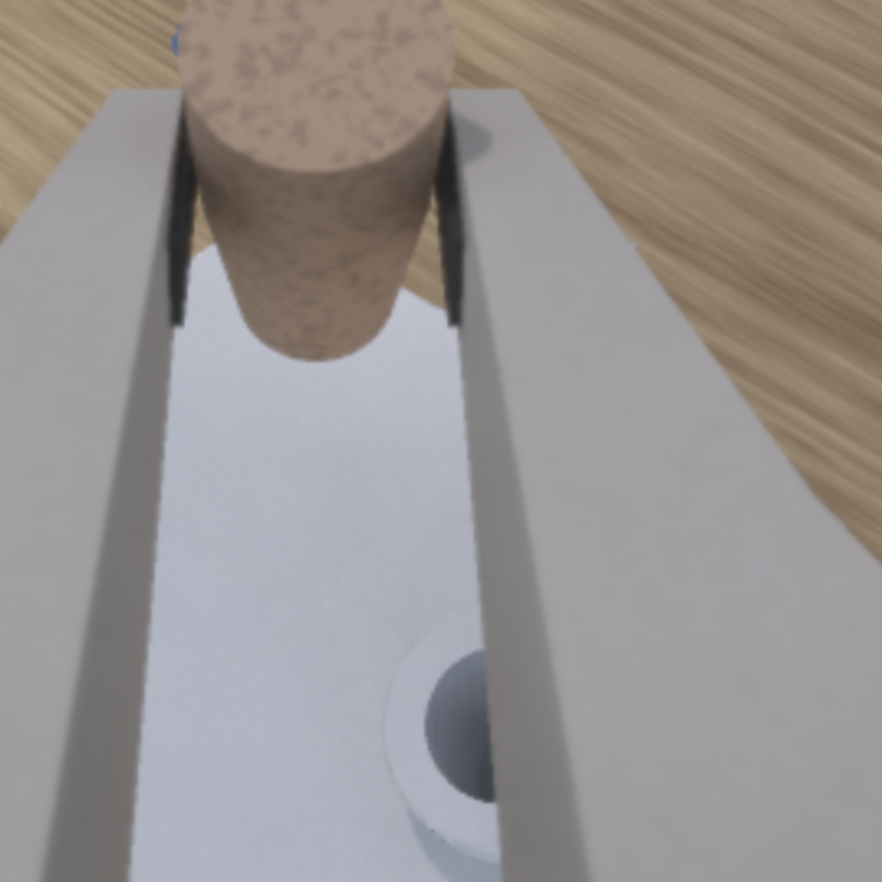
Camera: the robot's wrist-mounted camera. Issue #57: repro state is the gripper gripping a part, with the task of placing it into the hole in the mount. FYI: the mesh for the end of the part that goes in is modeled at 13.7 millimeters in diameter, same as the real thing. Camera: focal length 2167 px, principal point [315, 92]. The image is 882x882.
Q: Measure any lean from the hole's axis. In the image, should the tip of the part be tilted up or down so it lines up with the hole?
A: up
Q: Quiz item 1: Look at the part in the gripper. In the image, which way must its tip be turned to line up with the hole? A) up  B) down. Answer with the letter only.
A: A
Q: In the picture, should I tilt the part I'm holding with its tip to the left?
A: No
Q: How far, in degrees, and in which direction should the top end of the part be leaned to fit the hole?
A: 12.9° to the left
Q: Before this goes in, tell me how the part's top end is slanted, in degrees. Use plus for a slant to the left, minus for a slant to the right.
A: -12.9°
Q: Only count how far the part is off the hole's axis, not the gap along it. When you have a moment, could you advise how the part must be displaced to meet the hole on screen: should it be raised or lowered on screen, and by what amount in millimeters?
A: Lowered, 13.9 mm
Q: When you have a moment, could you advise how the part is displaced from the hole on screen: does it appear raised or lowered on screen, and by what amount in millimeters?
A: Raised, 13.9 mm
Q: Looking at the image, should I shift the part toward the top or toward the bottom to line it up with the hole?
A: Shift it toward the bottom of the image.
